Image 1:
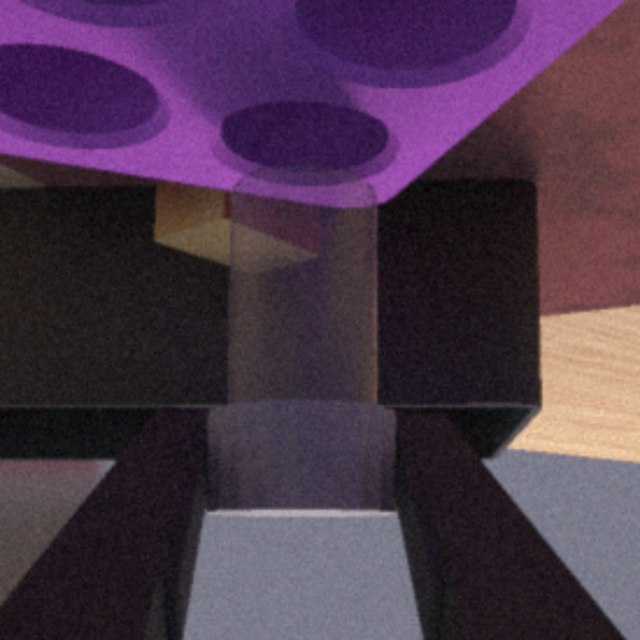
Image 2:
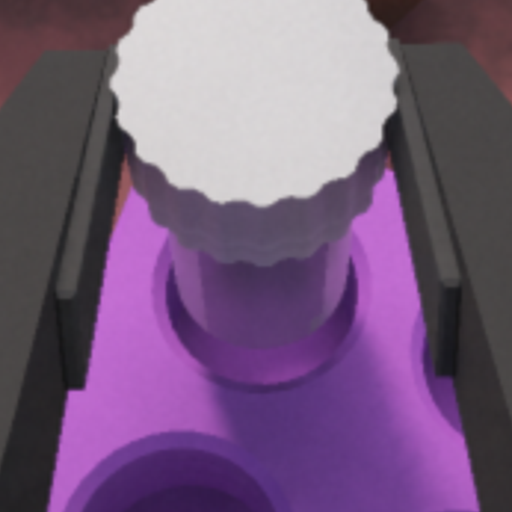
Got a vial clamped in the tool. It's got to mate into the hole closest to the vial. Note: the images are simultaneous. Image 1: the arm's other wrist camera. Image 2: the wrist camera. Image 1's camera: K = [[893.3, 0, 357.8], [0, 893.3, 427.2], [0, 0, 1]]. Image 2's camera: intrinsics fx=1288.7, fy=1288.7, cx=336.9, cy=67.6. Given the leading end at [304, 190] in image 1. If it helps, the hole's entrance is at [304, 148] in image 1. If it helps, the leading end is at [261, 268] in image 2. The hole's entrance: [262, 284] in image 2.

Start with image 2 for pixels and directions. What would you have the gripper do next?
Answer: It's lined up and straight, so push it straight in.
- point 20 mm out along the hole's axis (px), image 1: [302, 278]
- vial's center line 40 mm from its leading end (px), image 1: [302, 461]
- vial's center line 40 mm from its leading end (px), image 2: [256, 113]
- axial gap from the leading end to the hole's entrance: 6.8 mm
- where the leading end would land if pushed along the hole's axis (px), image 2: [262, 289]
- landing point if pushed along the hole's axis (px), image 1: [305, 146]
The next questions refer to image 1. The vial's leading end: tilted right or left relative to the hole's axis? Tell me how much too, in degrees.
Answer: left, 0.3 degrees
